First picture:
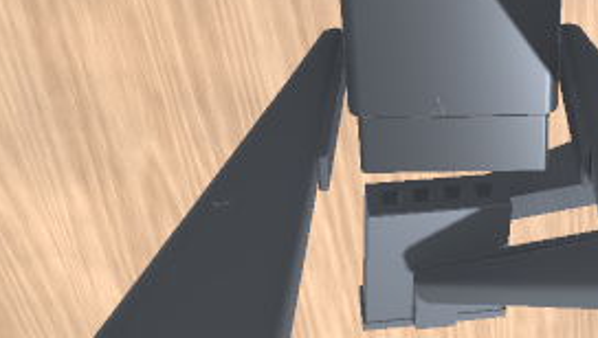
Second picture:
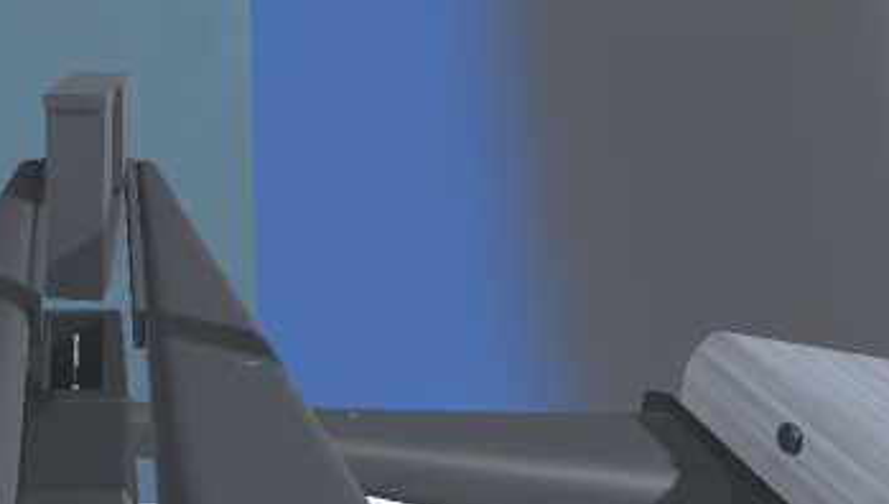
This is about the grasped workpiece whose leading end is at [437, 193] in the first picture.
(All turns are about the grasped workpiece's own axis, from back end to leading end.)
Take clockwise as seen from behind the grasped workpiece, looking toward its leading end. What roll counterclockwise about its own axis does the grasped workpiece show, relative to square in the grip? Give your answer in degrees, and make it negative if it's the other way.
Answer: -8

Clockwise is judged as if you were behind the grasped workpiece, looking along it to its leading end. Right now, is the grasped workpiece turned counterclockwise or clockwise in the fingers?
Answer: Clockwise
